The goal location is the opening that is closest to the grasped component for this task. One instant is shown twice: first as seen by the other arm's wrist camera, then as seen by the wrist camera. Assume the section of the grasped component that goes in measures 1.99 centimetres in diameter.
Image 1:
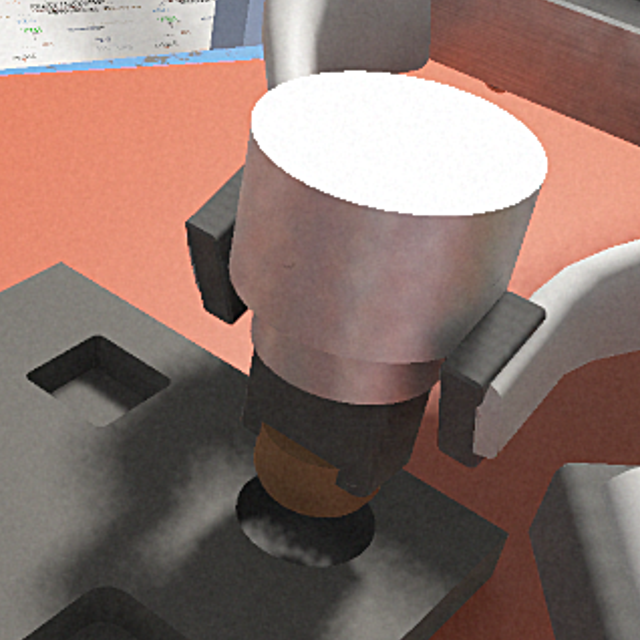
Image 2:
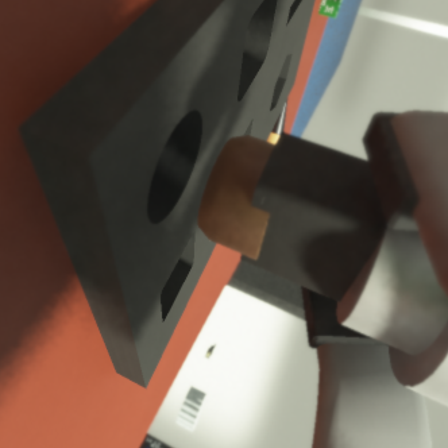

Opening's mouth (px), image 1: (305, 514)
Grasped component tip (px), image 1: (314, 477)
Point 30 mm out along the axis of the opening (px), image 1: (341, 367)
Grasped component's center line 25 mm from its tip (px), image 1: (346, 349)
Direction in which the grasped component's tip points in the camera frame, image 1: [-0.08, 0.75, 0.65]
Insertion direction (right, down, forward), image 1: [-0.08, 0.75, 0.65]
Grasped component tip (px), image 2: (218, 182)
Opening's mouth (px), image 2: (177, 167)
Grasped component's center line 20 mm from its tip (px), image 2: (326, 224)
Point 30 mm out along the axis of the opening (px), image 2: (337, 228)
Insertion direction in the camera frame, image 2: [-0.91, -0.33, 0.25]
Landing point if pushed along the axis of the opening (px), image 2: (177, 166)
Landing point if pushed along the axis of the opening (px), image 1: (305, 514)
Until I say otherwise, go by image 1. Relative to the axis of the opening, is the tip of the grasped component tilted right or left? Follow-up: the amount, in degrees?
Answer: 0.0°
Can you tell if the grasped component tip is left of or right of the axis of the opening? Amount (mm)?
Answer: 0 mm
